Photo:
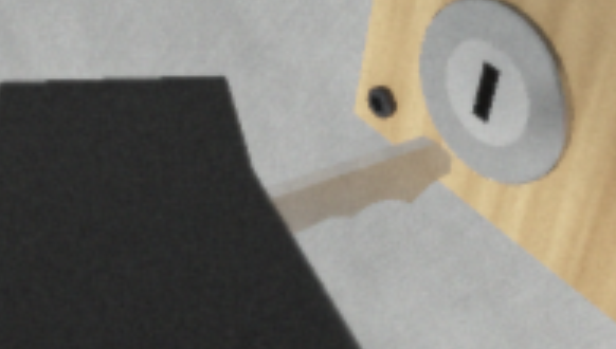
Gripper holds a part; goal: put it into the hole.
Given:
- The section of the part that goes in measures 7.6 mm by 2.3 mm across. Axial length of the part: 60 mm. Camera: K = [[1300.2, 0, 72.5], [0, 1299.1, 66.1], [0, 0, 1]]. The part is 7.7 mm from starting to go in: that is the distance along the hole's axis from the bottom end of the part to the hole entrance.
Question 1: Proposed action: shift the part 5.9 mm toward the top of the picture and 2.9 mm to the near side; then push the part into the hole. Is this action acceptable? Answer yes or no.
No. Swing the part's rear end 6° to the far side, pivoting on its leading end. Twist it 10° clockwise, as seen from its rear end. Then make that move, and slide it straight in.
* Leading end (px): (444, 160)
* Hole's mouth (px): (486, 92)
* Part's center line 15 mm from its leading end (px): (354, 192)
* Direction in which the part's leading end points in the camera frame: [0.84, -0.21, 0.51]
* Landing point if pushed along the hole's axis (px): (490, 142)
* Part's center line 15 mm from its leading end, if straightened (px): (348, 198)
